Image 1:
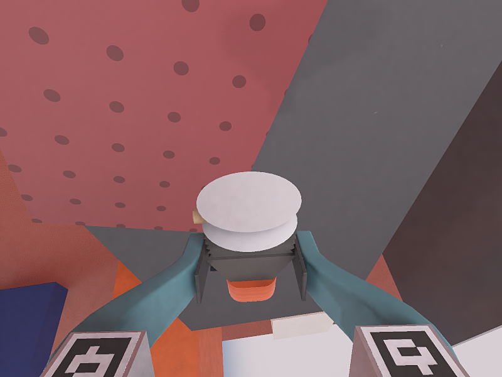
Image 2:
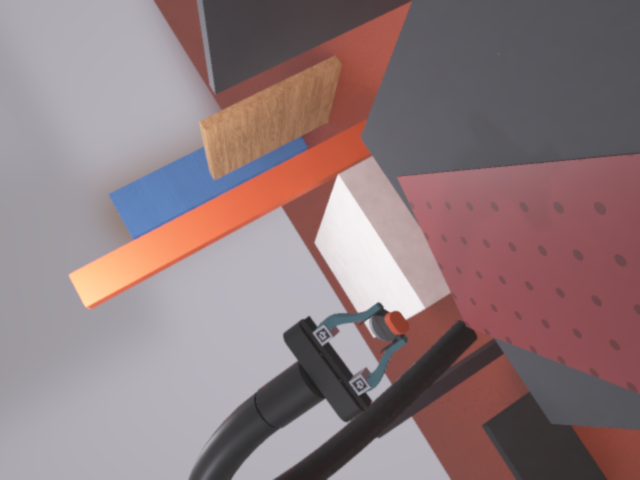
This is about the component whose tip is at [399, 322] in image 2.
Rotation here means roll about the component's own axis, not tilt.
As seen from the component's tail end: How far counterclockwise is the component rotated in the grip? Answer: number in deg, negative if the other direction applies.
+2
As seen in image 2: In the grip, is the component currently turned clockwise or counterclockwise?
clockwise
